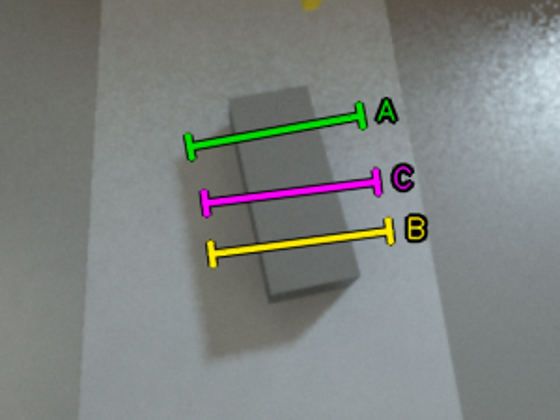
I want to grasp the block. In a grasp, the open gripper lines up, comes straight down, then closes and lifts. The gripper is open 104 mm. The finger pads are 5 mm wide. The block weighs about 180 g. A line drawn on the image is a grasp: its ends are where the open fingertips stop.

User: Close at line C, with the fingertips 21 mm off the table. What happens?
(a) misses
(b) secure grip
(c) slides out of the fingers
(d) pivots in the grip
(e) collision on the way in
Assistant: b
